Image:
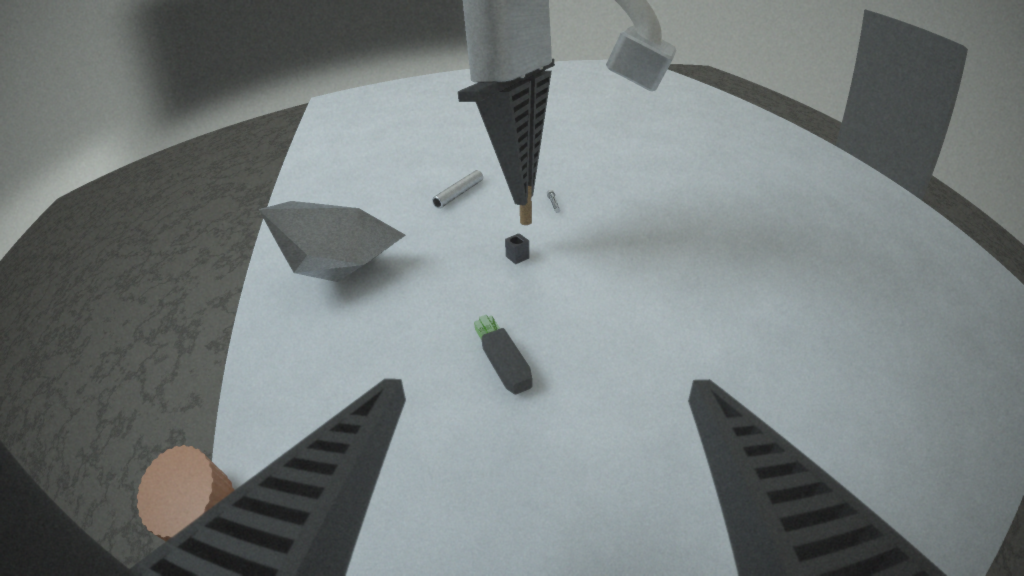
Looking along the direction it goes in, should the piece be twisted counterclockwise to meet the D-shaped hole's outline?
No.

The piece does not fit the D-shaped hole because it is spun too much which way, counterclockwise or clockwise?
counterclockwise

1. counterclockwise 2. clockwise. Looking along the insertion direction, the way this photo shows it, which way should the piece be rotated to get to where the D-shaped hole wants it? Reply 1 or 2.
2

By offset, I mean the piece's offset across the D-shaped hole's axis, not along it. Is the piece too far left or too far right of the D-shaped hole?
right

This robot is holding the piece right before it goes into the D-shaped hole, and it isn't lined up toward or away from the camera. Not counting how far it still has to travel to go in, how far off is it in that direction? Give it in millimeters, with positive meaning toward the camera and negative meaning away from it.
-11 mm

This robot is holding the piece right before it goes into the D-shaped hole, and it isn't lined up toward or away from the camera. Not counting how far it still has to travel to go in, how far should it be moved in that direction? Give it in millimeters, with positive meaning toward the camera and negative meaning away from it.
+11 mm

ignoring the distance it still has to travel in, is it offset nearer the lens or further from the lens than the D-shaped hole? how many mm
further from the lens, 11 mm
